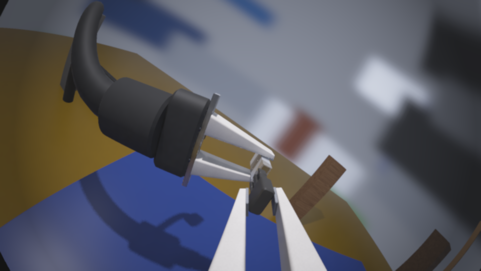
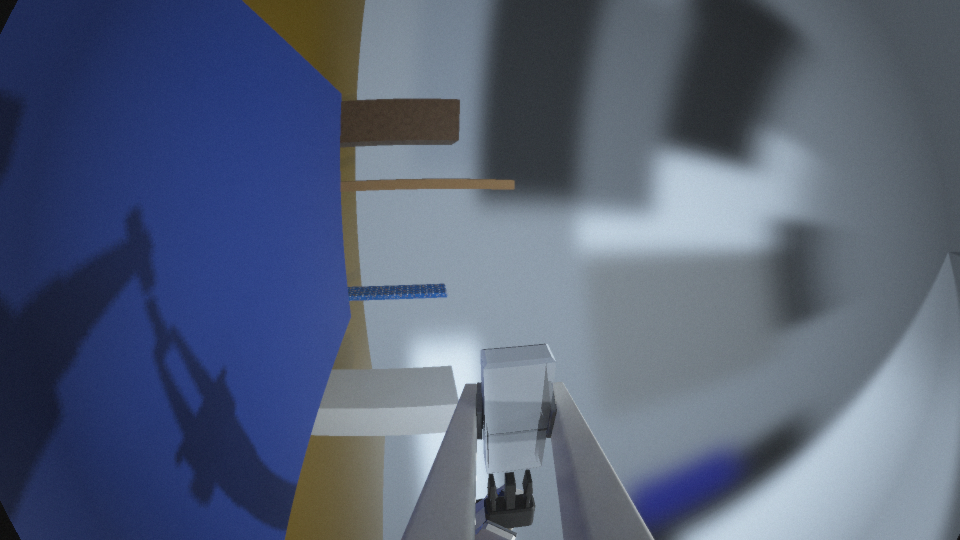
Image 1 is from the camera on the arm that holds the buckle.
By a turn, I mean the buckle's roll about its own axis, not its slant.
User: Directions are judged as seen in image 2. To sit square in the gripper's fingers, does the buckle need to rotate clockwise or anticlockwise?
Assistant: clockwise

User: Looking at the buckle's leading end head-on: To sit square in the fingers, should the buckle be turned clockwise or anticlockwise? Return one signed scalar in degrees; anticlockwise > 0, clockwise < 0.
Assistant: -28.6

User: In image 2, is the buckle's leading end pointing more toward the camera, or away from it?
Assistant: toward

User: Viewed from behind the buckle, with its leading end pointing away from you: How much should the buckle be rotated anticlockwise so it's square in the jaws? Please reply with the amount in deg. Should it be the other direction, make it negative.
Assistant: 28.6

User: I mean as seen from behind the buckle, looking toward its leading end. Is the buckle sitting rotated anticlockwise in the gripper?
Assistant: no
